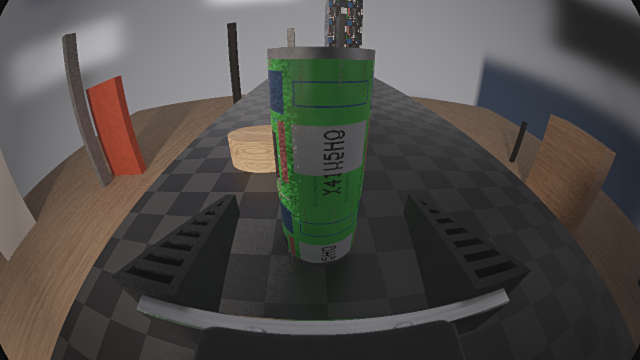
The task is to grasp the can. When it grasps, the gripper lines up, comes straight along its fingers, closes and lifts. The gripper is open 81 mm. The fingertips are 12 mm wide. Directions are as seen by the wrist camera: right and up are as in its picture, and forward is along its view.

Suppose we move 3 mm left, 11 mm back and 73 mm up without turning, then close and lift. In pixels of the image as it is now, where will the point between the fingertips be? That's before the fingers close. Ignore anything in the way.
(317, 47)

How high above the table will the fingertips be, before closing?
134 mm

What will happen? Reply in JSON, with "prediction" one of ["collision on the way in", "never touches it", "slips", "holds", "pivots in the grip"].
{"prediction": "holds"}
